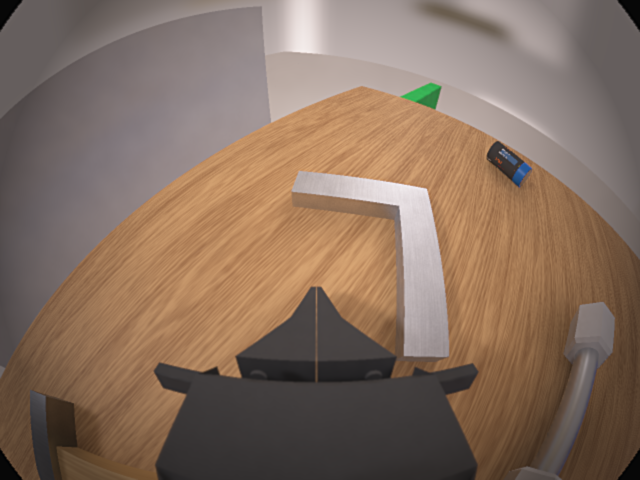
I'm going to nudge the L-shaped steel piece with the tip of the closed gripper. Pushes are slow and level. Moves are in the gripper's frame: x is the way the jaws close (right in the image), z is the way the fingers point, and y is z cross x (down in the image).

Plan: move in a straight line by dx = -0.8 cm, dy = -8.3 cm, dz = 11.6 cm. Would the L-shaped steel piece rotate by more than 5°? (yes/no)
yes
